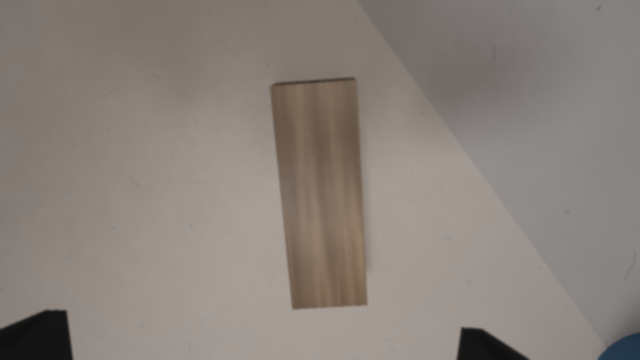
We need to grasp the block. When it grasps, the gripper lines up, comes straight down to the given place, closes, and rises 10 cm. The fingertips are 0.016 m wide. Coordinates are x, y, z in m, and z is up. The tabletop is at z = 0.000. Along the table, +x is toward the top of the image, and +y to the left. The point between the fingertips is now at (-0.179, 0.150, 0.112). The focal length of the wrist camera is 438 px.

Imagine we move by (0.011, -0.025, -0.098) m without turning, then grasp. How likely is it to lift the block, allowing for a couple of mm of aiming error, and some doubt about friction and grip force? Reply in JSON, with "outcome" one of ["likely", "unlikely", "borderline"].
{"outcome": "likely"}

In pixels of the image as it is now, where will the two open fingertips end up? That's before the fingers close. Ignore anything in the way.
(257, 172) and (449, 180)

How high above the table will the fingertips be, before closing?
0.013 m

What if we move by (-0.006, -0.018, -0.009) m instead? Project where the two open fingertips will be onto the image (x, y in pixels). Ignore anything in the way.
(176, 340) and (522, 355)

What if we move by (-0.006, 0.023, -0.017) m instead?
(21, 321) and (341, 335)
